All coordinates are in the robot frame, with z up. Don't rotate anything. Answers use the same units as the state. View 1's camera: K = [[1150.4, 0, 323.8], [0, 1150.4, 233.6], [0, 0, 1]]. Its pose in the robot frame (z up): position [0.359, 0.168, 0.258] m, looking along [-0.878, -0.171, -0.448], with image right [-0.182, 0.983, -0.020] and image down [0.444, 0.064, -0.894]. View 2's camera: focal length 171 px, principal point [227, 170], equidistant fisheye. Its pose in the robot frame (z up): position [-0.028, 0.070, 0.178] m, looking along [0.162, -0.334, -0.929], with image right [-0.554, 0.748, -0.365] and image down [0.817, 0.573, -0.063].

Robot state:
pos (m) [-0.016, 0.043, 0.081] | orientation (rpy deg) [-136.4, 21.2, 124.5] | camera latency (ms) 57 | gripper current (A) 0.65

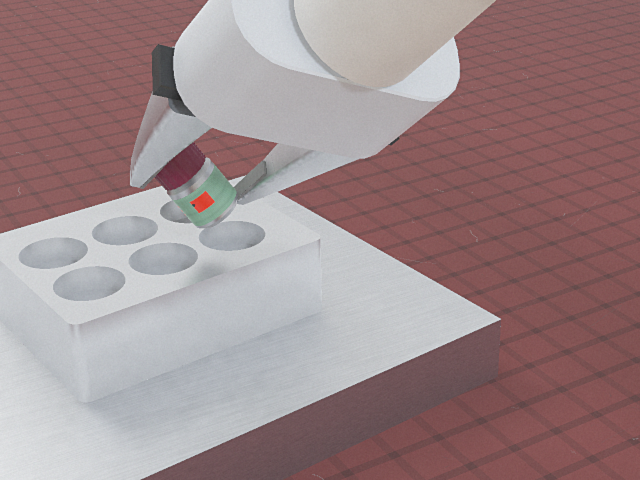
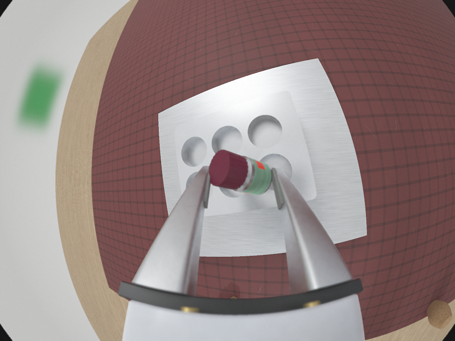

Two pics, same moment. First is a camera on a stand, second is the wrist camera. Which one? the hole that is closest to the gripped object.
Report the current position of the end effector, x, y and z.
[-0.016, 0.043, 0.081]
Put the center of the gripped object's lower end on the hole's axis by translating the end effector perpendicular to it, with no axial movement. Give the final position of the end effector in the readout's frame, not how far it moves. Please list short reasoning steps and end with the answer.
Now at [-0.016, 0.043, 0.081]
Move by [-0.008, 0.002, 0.000]
x: -0.016 - 0.008 = -0.024
y: 0.043 + 0.002 = 0.045
z: 0.081 + 0.000 = 0.081
Final answer: [-0.024, 0.045, 0.081]
